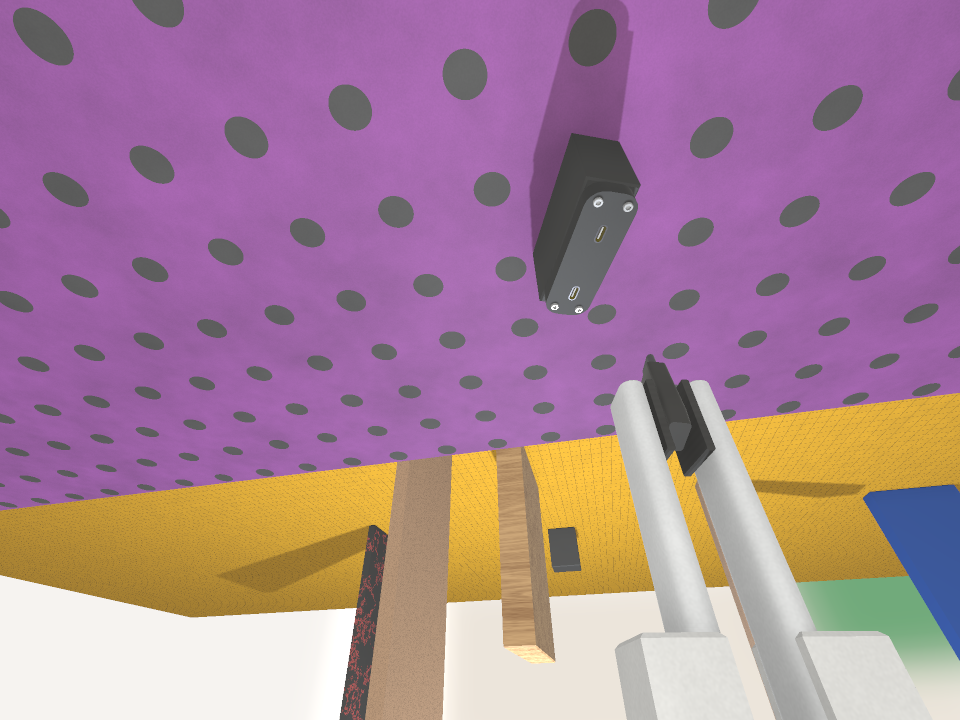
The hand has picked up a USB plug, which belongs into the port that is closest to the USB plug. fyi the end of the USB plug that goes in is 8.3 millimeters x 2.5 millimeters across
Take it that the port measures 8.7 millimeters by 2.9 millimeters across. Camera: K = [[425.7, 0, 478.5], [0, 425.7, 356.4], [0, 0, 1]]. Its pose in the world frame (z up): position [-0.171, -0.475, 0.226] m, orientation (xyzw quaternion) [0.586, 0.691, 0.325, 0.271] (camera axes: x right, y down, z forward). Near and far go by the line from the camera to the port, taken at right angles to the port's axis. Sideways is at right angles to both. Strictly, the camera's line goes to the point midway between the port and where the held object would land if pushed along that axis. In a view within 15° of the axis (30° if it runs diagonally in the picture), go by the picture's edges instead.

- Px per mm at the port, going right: 2.2
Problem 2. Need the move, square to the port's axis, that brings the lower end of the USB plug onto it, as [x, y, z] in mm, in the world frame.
[2.3, 0.0, 0.0]
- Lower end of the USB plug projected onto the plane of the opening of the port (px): (602,229)
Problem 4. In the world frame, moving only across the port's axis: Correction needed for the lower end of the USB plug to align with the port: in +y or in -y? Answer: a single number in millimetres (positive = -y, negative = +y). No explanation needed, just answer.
0.0
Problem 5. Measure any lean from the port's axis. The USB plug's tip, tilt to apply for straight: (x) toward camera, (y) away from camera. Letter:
x
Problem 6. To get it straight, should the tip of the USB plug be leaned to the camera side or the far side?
Lean it 20° to the camera side.
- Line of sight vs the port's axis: 37°
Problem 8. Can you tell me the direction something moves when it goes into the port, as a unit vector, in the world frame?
[0.00, 0.00, -1.00]
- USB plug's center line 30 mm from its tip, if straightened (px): (673,441)
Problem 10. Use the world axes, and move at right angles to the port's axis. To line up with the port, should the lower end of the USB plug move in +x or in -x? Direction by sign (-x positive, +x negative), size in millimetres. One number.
-2.3
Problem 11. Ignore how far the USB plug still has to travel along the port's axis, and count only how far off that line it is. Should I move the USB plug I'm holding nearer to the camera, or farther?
I should move it farther.
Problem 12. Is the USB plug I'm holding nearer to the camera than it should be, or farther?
It's nearer than it should be.
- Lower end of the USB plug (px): (647,363)
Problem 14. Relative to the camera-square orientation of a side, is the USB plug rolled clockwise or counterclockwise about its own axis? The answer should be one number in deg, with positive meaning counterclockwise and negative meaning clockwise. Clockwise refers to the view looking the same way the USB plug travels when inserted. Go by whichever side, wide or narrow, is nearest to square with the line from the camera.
-30
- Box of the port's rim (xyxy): [595, 226, 606, 241]
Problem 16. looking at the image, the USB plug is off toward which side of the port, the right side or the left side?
the right side
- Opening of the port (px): (600,234)
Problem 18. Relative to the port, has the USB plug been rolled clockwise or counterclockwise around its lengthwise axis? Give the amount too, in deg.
Counterclockwise, 9°
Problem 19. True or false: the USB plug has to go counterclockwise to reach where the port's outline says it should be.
False.
